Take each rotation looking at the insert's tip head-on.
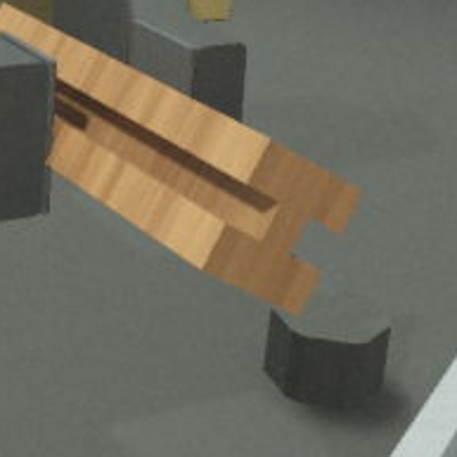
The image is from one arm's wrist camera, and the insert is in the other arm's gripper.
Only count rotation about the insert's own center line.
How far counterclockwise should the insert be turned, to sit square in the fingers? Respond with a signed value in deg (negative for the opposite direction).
30

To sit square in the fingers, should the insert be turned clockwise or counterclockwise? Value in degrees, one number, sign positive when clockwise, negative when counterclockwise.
-30
